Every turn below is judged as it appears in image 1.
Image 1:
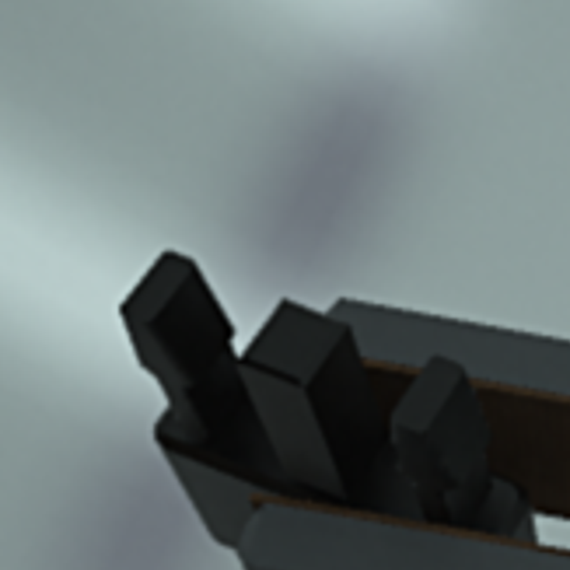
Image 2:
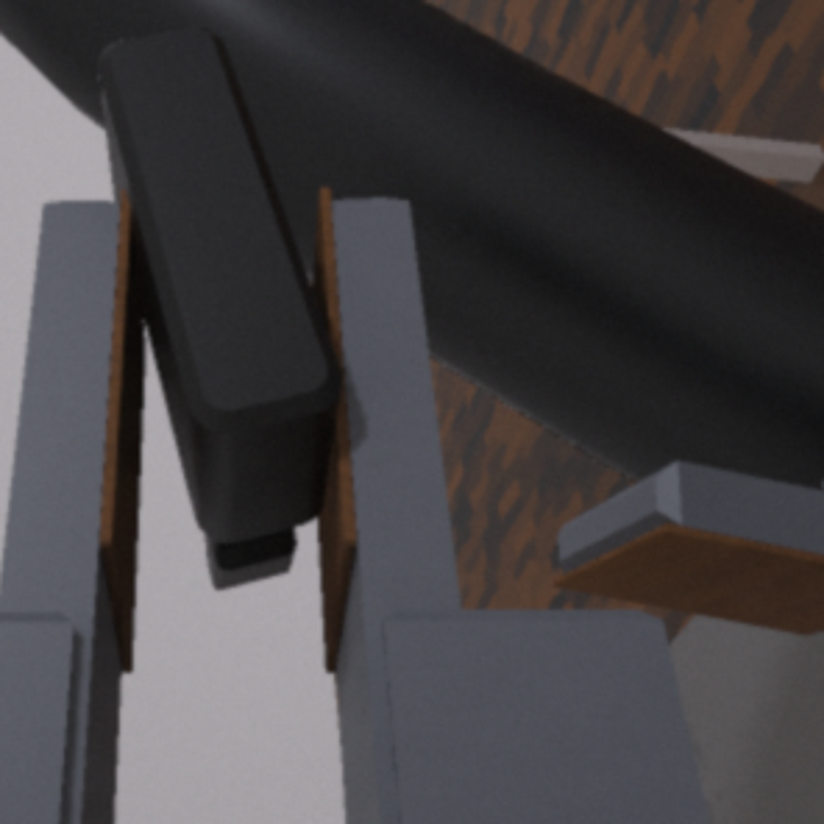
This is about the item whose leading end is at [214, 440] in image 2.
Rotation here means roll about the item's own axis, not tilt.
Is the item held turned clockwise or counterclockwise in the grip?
clockwise

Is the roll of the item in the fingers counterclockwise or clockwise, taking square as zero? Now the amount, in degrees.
clockwise, 14°
